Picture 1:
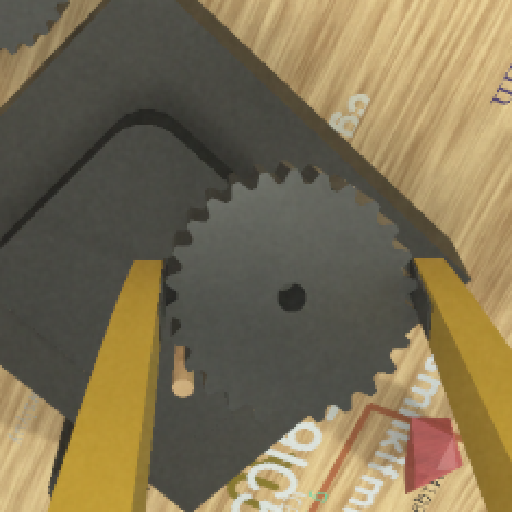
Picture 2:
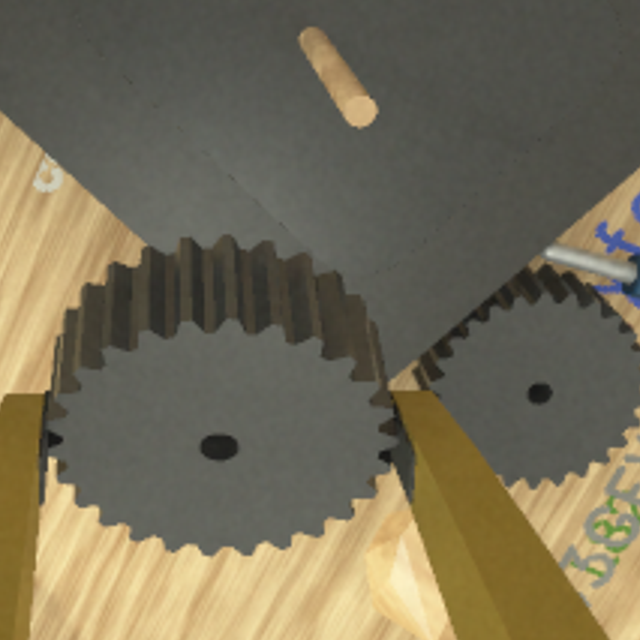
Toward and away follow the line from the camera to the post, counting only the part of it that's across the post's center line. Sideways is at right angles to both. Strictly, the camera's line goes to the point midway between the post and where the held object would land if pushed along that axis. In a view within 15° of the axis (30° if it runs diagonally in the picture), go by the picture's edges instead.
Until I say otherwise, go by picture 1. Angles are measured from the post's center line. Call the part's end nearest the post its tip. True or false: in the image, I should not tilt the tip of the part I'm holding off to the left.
True
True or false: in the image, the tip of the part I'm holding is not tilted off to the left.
False
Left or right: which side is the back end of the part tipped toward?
Right
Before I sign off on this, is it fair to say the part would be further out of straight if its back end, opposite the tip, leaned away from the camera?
No
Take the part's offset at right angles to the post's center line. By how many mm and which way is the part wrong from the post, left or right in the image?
23 mm right
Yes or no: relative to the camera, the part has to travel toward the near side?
No
